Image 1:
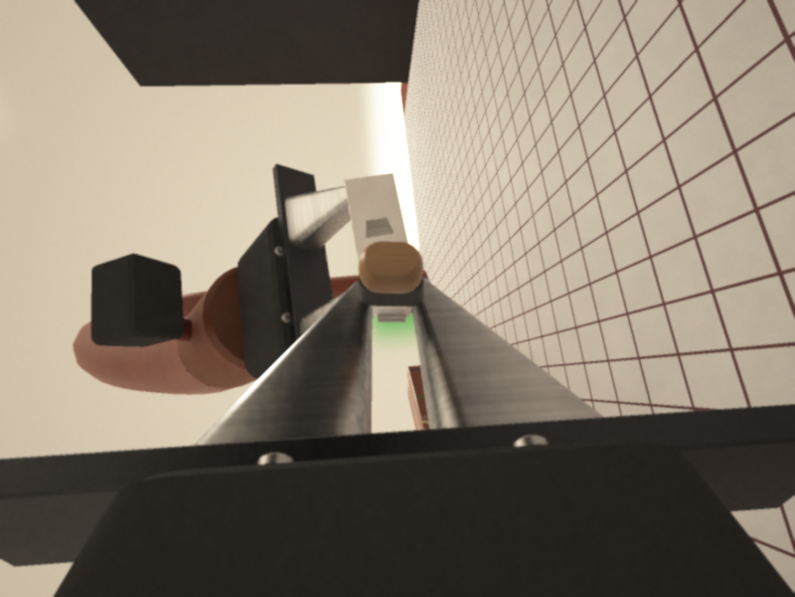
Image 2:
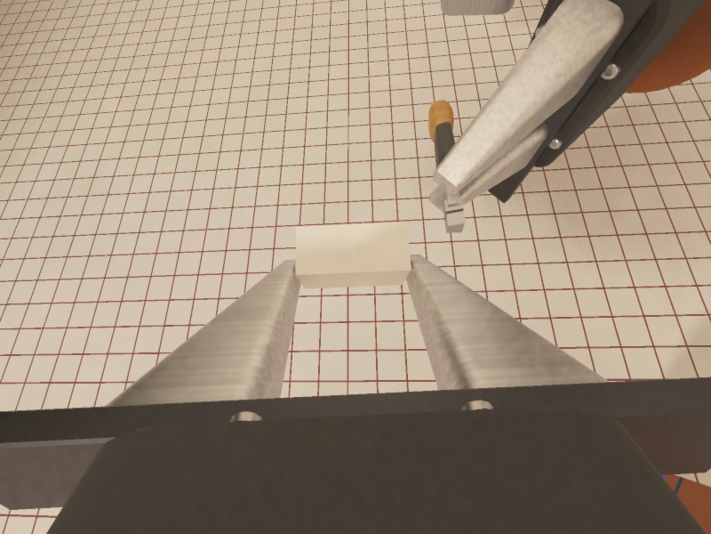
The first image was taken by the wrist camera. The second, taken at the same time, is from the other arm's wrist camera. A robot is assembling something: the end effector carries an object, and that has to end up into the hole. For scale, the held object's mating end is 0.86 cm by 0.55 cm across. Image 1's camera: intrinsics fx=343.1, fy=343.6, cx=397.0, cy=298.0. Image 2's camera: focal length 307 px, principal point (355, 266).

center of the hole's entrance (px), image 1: (378, 227)
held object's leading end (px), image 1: (392, 314)
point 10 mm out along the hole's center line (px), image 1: (377, 212)
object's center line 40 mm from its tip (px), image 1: (391, 274)
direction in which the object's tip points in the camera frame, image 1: [-0.01, 0.26, 0.97]
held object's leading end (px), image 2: (455, 228)
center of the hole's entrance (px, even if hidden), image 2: (362, 234)
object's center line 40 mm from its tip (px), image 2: (441, 130)
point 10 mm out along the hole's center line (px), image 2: (361, 208)
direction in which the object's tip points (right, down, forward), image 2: [0.04, 0.96, -0.28]
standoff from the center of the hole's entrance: 0.2 mm
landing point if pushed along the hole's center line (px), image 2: (455, 229)
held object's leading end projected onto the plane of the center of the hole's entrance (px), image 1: (392, 314)
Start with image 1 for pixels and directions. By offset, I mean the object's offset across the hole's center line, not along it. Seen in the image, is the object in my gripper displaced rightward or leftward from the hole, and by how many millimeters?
Rightward, 4.0 mm
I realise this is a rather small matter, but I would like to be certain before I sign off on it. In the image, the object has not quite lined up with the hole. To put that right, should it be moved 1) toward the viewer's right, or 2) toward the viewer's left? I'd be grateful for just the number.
2
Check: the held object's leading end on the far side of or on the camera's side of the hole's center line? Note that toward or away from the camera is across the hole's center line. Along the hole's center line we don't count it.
camera's side
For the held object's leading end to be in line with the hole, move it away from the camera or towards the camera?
away
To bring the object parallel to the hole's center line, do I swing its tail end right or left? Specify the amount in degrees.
right, 1°
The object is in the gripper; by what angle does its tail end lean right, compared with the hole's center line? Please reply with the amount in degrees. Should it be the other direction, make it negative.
-1
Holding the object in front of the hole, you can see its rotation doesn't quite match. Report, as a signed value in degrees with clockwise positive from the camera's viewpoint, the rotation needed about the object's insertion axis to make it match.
-12 degrees
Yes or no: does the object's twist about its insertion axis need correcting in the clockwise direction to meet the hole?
No
